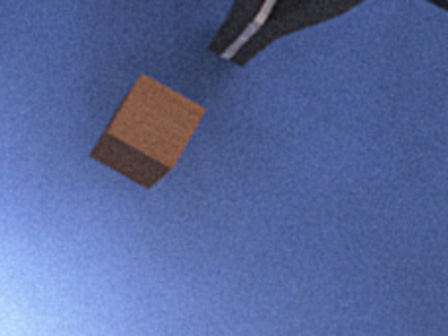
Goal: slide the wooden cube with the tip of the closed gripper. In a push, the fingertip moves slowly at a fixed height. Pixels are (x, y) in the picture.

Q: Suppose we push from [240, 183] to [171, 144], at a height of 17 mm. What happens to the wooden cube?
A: It slides along with almost no turn.
